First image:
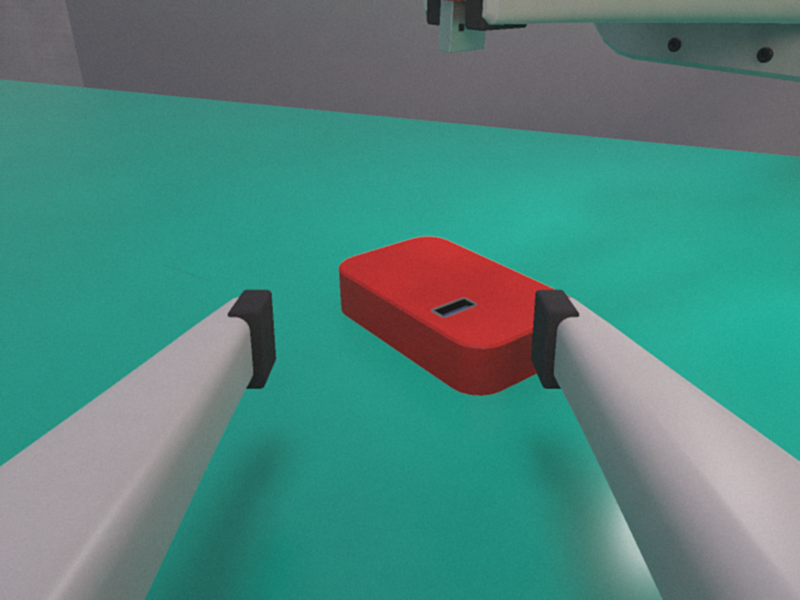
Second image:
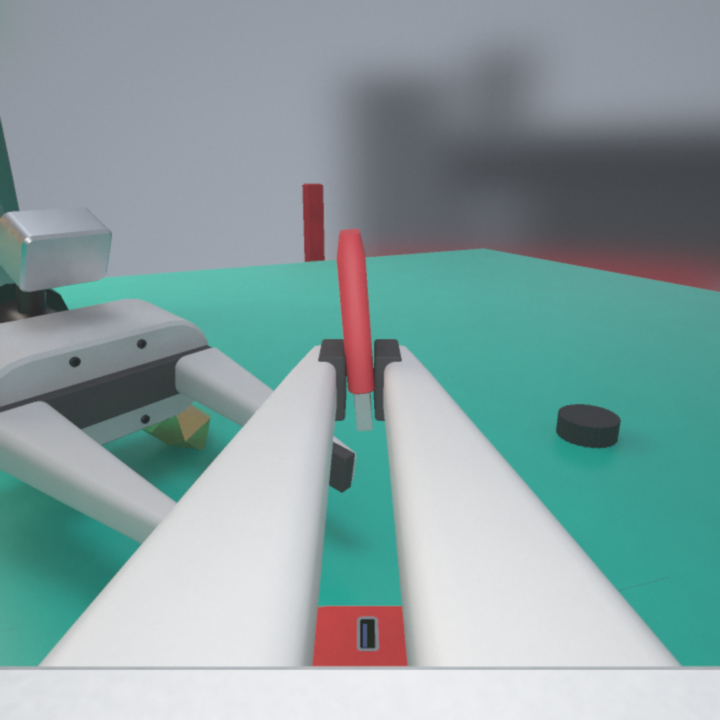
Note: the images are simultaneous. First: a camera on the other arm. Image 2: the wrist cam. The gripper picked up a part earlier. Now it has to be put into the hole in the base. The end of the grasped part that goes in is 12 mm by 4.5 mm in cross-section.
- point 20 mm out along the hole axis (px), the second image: (368, 582)
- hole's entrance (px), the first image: (454, 307)
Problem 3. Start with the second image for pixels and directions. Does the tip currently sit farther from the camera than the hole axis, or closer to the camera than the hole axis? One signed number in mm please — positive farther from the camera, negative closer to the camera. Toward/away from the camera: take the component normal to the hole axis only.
1.1
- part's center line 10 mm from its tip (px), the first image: (464, 6)
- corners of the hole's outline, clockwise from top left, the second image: (360, 619), (374, 619), (375, 648), (360, 648)
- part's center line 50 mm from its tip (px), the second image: (350, 244)
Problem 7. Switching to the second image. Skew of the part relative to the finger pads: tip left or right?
right
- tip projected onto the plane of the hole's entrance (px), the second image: (363, 630)
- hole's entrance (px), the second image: (367, 633)
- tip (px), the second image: (364, 421)
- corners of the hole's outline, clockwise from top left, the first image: (433, 310), (464, 298), (474, 304), (444, 316)
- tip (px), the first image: (461, 49)
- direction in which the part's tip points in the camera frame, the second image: [0.08, 0.95, 0.32]
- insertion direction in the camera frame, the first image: [0.01, 0.88, 0.48]
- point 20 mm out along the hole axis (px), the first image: (456, 246)
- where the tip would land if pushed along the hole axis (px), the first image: (454, 310)
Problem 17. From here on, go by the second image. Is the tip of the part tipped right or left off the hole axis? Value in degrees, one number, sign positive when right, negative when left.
4
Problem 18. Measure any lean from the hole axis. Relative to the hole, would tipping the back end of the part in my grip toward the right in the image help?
Yes
